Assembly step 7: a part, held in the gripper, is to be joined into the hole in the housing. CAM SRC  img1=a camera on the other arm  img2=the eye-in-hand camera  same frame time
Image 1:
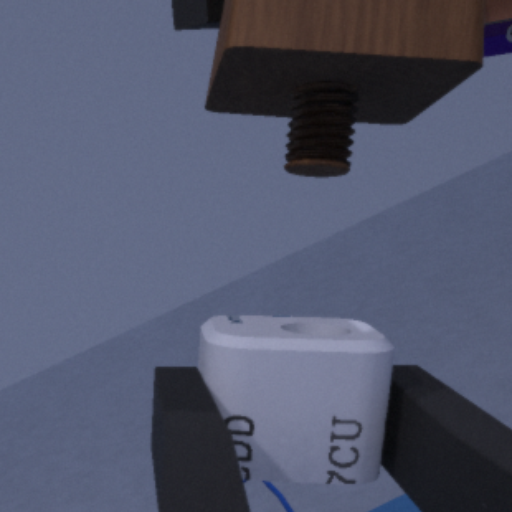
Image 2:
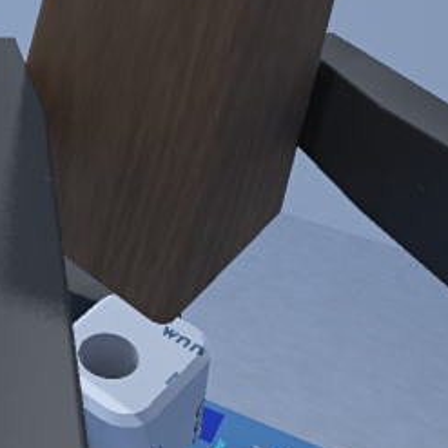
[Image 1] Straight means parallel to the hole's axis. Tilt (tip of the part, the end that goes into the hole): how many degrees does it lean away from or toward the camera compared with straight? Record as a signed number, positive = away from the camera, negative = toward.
-11.2°

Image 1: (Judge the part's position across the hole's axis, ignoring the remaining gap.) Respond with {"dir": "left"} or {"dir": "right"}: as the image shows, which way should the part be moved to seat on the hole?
{"dir": "right"}

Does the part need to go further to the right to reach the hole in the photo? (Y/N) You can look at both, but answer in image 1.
Y

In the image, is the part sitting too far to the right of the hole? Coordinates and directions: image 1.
No
